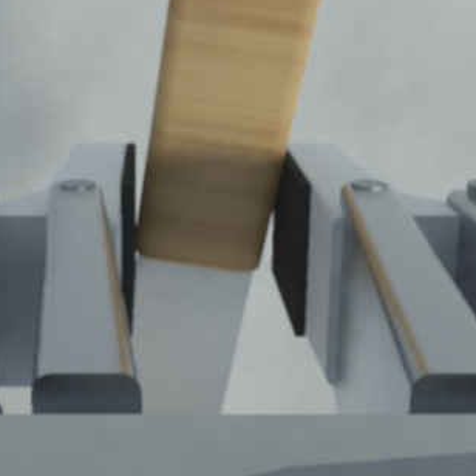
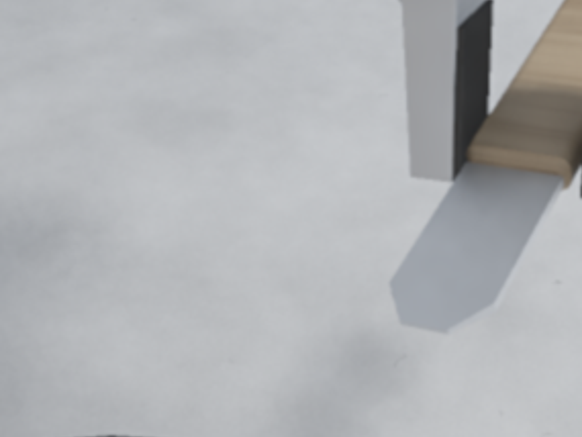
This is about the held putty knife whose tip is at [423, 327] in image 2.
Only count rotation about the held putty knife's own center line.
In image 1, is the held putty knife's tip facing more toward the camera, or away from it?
away

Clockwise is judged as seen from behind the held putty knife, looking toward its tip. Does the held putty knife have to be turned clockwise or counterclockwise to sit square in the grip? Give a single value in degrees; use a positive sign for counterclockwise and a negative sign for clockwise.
4

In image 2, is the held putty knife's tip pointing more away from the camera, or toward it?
toward
